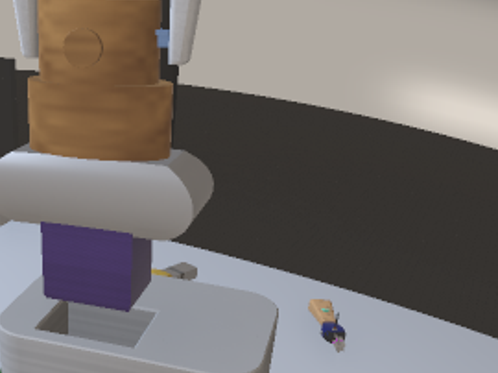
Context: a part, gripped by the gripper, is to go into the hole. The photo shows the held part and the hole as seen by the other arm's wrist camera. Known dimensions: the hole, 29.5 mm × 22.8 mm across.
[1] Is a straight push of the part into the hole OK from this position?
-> Yes. It's lined up and straight, so guide it straight in.
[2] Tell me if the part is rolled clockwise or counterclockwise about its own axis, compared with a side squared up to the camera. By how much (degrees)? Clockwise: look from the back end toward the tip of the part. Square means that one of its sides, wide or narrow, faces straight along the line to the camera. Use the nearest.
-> Clockwise, 20.8°
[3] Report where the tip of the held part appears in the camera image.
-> (98, 291)
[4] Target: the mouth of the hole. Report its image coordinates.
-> (98, 318)
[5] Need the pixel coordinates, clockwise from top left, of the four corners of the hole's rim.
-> (67, 294), (157, 310), (133, 346), (36, 328)
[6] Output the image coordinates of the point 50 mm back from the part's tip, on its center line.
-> (98, 121)
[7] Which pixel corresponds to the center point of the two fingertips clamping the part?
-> (103, 59)
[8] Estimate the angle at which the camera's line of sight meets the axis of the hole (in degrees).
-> 61.3°
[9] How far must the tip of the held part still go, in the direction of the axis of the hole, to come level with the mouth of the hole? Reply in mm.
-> 9.2 mm
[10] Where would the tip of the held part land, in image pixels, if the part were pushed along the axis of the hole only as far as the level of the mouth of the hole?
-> (98, 318)
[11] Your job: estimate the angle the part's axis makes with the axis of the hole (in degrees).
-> 0.0°
